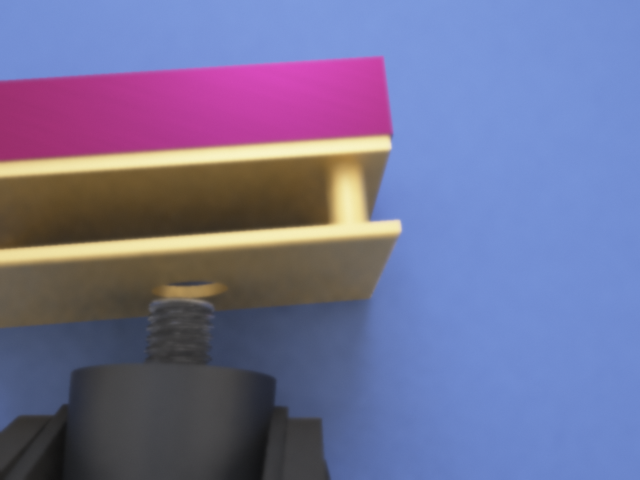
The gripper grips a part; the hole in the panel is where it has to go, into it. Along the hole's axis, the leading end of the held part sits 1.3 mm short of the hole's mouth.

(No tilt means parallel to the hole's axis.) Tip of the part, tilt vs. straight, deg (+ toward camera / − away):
-2°
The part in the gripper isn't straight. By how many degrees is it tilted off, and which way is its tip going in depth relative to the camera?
2°, tip away from the camera
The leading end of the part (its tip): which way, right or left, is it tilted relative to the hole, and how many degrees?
Right, 6°
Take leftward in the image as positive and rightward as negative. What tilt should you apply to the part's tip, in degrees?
6°
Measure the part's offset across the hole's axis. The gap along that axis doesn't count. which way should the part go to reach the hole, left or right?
right
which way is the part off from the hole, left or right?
left
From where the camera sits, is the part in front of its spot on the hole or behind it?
behind
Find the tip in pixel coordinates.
[182, 304]
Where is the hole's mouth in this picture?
[190, 290]
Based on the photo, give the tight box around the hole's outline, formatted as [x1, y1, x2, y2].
[151, 281, 227, 297]
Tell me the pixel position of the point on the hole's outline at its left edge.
[151, 291]
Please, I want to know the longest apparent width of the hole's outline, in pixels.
76 px
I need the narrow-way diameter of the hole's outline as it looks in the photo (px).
16 px
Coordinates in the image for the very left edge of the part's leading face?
[149, 302]
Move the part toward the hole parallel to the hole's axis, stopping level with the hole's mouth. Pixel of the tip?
[182, 295]
